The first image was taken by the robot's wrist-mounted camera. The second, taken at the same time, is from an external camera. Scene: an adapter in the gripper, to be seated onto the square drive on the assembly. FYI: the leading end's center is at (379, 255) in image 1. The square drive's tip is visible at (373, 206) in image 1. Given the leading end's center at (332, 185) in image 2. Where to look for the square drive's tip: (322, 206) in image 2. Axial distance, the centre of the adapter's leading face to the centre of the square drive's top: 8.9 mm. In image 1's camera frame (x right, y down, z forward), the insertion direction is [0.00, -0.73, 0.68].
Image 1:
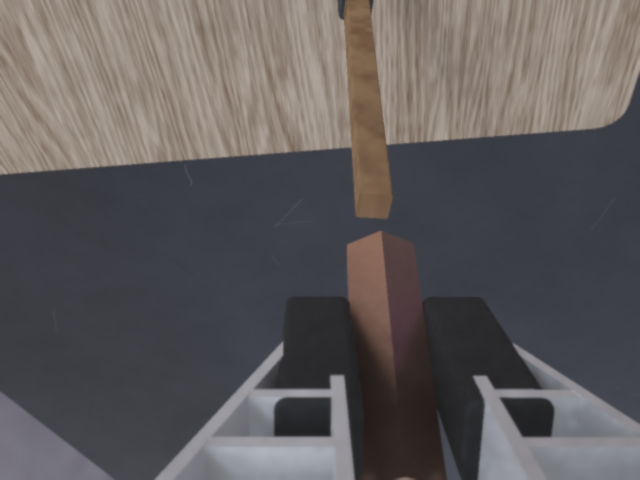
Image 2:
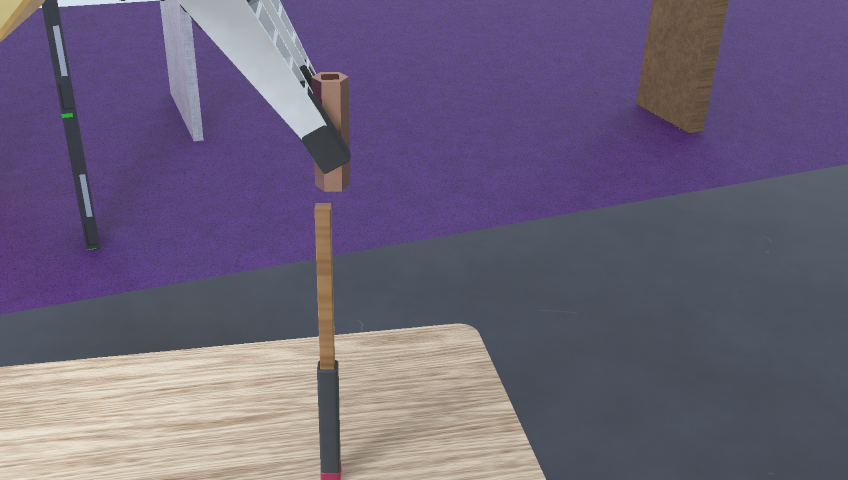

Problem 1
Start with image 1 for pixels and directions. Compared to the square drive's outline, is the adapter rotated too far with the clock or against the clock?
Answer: against
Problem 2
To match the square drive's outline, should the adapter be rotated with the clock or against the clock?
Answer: with
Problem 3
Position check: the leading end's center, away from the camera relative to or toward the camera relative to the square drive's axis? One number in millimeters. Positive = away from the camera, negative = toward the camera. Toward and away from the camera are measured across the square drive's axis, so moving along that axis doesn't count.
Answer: 4
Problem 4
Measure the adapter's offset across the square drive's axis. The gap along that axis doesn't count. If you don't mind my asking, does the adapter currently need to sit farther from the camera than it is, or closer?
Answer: closer
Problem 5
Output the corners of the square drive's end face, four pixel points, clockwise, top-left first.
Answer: (359, 193), (393, 195), (387, 218), (355, 216)
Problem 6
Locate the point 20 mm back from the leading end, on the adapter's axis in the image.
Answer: (387, 345)
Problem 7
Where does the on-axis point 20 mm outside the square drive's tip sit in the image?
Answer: (381, 287)
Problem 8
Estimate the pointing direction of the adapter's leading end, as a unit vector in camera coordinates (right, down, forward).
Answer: [0.00, -0.73, 0.68]
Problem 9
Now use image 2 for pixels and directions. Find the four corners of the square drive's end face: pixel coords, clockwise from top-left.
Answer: (315, 202), (331, 203), (330, 210), (314, 209)
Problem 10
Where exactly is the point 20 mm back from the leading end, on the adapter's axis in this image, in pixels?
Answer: (331, 139)
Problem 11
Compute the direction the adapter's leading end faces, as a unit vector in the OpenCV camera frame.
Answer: [-0.03, 0.88, 0.48]
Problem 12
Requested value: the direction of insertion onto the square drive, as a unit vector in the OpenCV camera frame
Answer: [-0.03, 0.88, 0.48]
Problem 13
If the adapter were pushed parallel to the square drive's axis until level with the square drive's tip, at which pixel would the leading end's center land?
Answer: (333, 205)
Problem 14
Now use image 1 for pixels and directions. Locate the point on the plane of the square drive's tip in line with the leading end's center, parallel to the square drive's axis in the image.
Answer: (376, 221)
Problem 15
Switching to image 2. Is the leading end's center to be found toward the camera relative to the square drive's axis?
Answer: no
